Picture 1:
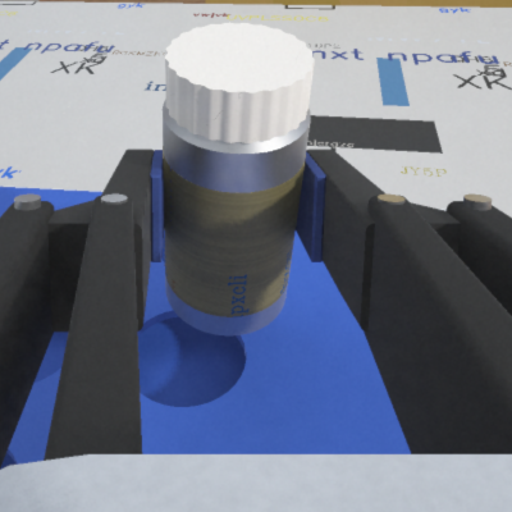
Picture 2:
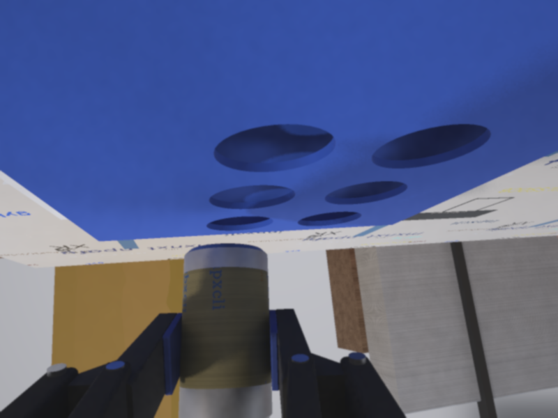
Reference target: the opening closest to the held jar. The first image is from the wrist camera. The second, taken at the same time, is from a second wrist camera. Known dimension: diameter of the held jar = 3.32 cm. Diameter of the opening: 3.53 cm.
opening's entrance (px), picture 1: (184, 353)
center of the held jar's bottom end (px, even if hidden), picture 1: (225, 290)
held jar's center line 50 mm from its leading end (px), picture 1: (233, 144)
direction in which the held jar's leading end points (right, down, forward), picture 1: [0.00, 0.83, 0.56]
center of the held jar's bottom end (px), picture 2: (226, 251)
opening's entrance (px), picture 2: (252, 198)
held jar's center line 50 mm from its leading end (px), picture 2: (226, 386)
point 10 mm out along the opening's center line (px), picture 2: (254, 222)
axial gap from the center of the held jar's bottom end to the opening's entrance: 20.5 mm
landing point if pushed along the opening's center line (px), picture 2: (223, 202)
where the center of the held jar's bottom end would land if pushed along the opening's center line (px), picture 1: (226, 342)
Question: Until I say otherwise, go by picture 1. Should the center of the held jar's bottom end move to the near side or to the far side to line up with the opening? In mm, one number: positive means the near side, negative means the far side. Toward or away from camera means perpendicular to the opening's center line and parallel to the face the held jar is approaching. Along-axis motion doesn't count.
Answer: 3.4
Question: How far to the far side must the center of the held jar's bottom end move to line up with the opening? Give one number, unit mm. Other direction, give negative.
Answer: -3.4
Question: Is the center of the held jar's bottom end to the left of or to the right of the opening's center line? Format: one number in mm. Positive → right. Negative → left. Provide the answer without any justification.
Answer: 12.3
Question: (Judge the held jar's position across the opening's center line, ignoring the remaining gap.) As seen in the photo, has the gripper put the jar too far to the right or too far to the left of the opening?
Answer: It has put it too far to the right.
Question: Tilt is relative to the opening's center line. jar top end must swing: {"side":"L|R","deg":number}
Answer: {"side":"L","deg":3}
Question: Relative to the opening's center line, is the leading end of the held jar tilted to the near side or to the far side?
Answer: far side
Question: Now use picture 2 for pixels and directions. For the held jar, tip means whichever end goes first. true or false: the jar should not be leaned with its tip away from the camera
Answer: true
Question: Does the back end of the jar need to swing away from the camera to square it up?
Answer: Yes
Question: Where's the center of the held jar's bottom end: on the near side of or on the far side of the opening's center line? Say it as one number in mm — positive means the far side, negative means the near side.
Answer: 4.1
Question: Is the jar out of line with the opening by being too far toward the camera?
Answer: No
